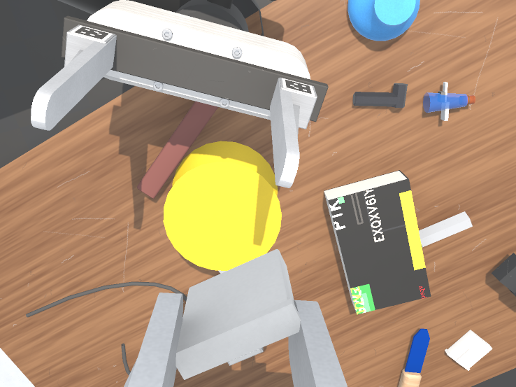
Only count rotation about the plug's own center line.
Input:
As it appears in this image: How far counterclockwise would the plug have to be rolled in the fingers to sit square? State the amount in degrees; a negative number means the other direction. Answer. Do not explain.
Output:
-30
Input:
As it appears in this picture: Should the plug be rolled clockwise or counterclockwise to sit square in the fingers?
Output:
clockwise
